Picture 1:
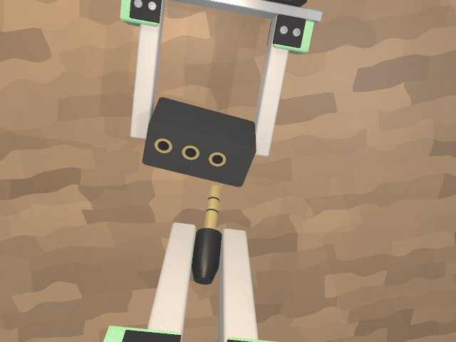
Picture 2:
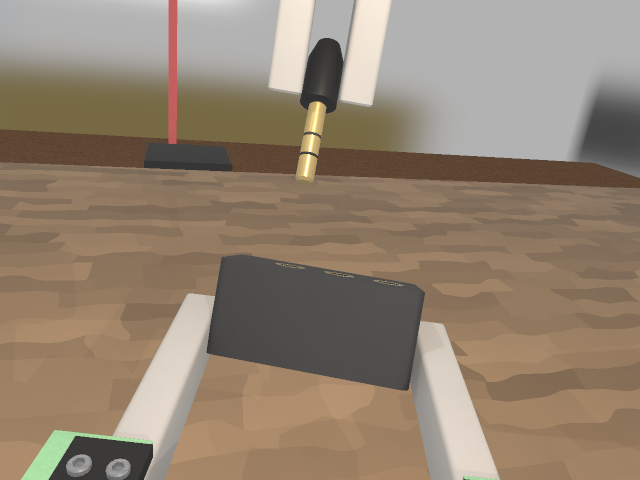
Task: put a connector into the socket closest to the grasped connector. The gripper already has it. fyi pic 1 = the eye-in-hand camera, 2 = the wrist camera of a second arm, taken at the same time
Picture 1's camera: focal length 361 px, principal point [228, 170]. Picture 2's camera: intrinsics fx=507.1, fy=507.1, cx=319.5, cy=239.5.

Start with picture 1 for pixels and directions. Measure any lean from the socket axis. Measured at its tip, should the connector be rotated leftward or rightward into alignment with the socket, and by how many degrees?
Leftward, 1.5°

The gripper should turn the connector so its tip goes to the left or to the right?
So the tip goes to the left.

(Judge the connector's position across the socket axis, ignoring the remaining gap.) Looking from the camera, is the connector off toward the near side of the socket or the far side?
Near side

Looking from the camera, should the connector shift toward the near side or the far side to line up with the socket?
Far side

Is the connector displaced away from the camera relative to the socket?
No

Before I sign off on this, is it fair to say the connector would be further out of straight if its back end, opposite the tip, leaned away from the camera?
Yes

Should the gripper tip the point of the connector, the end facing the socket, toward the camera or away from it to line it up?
Away from it

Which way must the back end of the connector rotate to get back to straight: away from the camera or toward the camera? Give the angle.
Toward the camera, 14.5°
